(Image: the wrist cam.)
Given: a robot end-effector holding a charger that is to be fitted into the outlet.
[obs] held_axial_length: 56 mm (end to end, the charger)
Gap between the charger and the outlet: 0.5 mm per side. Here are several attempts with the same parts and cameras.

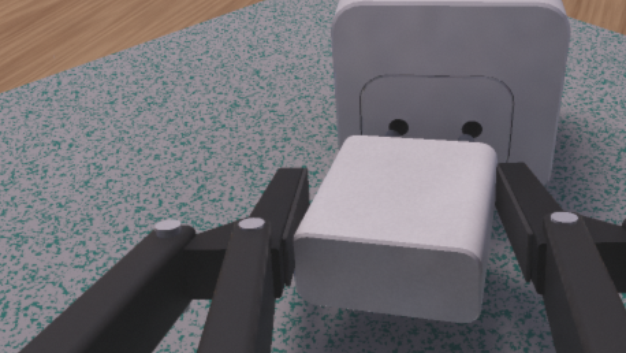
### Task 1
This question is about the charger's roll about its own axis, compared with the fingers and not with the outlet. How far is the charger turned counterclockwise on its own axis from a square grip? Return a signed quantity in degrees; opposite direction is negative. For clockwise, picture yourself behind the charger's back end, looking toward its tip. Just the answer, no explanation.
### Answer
1
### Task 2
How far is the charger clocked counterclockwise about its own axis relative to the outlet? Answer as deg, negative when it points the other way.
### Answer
2
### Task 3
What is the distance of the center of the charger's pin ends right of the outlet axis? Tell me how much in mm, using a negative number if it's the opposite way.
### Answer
-1.4
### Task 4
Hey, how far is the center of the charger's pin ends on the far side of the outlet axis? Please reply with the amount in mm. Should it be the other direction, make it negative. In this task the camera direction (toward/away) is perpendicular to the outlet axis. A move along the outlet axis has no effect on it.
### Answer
1.2
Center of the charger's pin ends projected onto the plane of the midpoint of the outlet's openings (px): (429, 132)
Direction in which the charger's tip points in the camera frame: [0.25, -0.46, 0.85]
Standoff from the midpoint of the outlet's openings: 3.0 mm

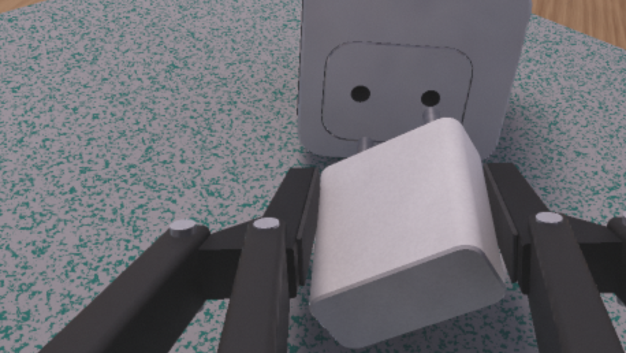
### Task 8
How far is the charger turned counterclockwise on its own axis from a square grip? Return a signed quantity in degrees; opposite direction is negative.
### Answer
27
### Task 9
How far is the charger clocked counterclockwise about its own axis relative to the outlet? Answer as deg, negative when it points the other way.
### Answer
35
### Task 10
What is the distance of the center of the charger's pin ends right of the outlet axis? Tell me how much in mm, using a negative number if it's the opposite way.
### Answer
-0.5
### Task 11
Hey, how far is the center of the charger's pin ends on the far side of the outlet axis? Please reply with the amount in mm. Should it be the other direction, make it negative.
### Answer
2.2
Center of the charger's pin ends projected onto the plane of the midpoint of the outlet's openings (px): (394, 103)
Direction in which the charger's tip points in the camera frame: [0.02, -0.59, 0.80]
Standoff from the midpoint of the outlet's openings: 11.7 mm

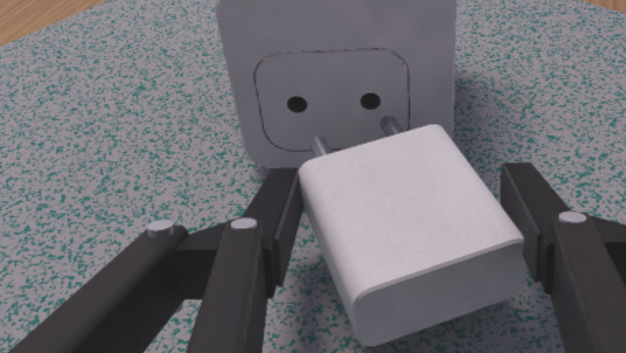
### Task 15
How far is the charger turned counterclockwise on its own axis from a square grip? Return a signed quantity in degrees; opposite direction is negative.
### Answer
3
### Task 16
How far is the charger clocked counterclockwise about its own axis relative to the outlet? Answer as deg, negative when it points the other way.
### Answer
1
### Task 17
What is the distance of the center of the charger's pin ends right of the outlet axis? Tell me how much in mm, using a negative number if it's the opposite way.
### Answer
5.2
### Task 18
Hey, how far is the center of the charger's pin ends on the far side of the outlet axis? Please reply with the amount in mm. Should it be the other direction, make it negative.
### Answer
4.3
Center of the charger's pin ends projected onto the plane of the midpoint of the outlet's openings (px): (352, 117)
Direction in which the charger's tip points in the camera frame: [-0.32, -0.56, 0.76]
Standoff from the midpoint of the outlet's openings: 5.9 mm

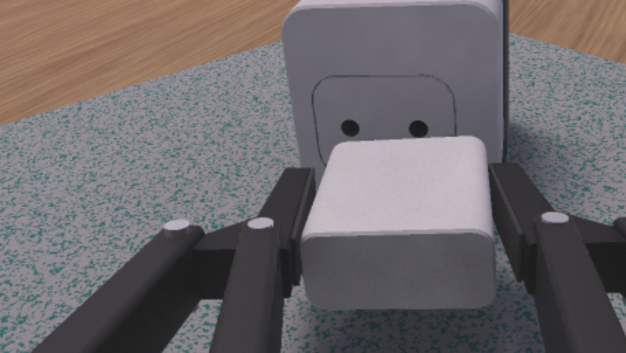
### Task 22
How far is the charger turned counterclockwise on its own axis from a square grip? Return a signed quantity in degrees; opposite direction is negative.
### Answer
4
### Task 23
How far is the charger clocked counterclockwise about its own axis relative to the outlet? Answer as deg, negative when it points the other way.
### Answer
2
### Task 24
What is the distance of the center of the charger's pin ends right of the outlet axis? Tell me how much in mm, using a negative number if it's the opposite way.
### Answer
8.5
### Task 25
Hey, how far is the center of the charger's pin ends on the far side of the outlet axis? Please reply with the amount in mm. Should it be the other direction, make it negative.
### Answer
-3.3
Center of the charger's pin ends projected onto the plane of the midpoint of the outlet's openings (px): (417, 129)
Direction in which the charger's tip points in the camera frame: [0.13, -0.41, 0.90]
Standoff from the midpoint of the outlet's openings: 7.7 mm

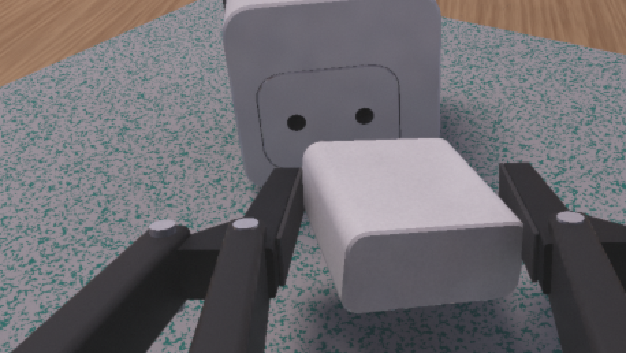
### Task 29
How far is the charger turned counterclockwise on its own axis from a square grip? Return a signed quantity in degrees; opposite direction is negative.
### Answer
-8
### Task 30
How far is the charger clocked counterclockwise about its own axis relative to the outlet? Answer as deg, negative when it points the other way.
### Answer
-9
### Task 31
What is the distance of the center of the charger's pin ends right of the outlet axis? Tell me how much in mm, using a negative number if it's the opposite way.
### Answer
6.2
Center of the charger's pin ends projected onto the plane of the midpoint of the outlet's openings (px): (352, 116)
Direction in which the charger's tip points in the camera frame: [-0.26, -0.39, 0.88]
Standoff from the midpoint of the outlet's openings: 15.0 mm

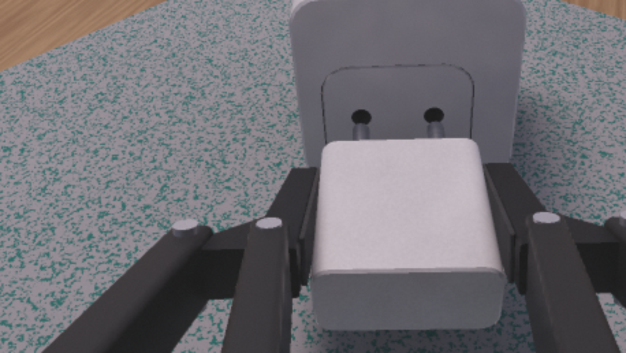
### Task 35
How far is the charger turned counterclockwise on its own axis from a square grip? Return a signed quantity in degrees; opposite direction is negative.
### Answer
0
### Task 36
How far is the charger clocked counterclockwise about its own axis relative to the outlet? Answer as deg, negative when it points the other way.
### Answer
0
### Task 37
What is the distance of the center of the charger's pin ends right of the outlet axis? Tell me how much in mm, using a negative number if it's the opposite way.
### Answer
0.0
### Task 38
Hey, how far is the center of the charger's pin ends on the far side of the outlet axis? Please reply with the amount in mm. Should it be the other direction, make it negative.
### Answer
0.0
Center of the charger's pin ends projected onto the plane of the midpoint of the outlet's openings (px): (397, 116)
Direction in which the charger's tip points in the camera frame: [0.02, -0.59, 0.80]
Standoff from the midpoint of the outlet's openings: 5.0 mm
